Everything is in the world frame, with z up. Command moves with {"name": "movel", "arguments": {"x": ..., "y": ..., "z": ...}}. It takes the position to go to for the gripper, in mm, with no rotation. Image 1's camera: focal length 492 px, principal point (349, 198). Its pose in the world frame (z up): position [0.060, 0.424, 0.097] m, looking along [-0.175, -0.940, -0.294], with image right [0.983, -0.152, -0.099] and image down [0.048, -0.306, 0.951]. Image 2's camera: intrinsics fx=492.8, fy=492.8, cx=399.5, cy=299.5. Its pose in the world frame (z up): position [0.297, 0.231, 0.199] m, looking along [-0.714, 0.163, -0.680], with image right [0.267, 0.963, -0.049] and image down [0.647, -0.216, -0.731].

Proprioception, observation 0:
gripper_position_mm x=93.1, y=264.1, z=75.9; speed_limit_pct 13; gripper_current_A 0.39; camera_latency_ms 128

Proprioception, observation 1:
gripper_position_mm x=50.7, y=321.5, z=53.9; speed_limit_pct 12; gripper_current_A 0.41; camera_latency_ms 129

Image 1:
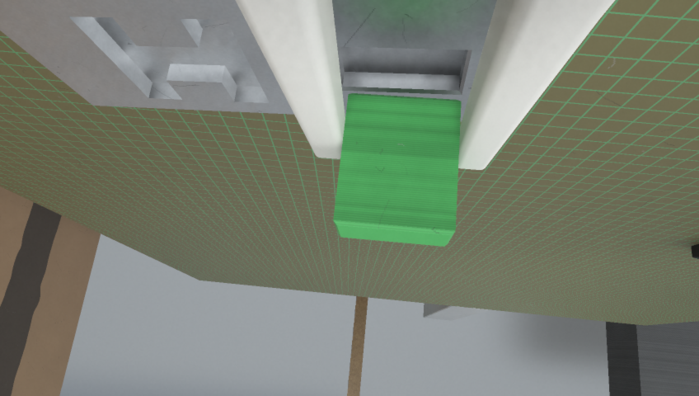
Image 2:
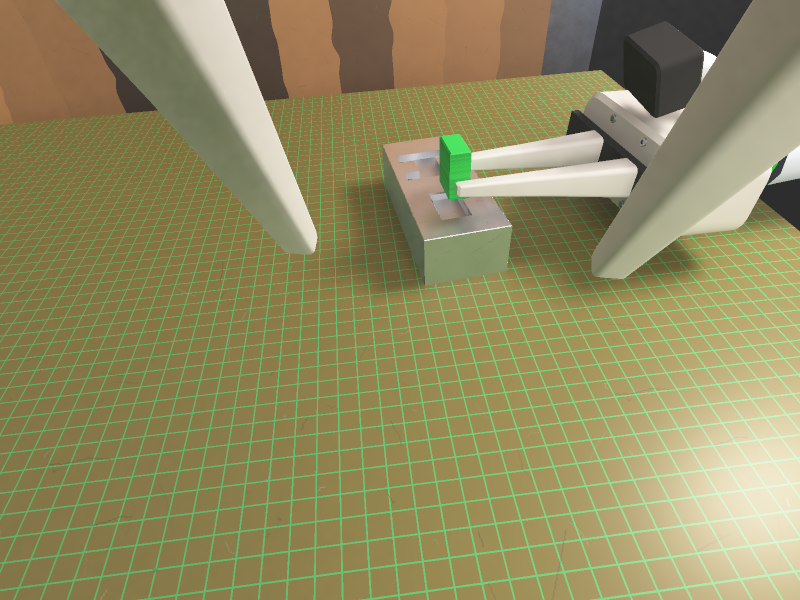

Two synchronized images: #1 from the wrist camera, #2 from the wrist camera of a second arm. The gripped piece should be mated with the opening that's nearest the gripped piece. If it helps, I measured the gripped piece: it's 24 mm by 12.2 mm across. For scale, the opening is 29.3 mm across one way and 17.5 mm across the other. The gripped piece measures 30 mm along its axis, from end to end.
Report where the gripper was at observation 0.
x=93.1, y=264.1, z=75.9

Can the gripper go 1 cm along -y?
{"name": "movel", "arguments": {"x": 50.7, "y": 311.5, "z": 53.9}}
